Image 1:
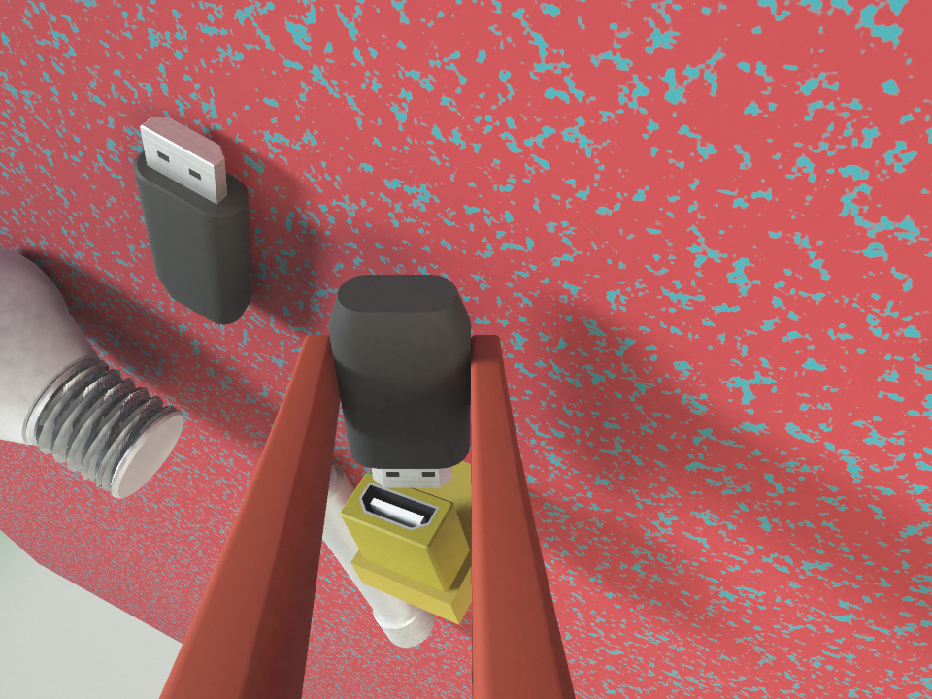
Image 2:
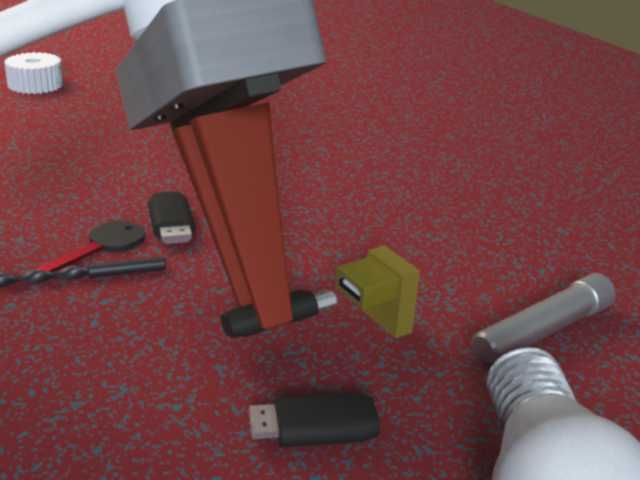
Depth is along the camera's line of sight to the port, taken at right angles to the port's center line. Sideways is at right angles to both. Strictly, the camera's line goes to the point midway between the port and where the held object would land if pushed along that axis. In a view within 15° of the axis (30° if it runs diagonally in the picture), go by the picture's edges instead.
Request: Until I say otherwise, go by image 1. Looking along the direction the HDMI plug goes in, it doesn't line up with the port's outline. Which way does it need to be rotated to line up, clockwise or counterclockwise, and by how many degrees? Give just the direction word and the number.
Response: clockwise 28
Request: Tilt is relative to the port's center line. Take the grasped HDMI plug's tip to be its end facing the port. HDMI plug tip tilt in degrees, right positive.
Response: -10
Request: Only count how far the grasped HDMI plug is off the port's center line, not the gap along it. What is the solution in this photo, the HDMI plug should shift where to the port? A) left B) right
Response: A
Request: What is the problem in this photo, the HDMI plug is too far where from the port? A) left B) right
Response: B
